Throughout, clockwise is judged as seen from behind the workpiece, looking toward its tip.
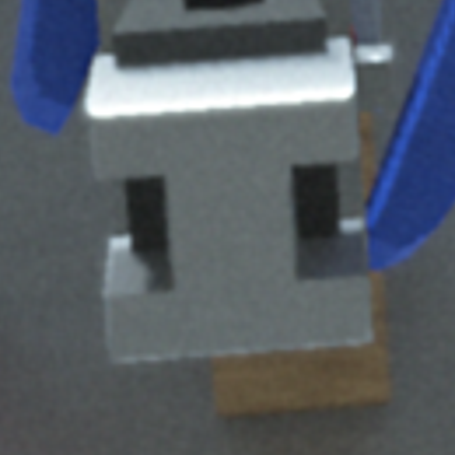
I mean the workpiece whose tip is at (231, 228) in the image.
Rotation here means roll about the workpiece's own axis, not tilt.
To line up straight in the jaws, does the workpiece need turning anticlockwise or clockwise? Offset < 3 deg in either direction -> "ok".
anticlockwise
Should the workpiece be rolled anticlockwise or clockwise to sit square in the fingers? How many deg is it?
anticlockwise, 28 deg
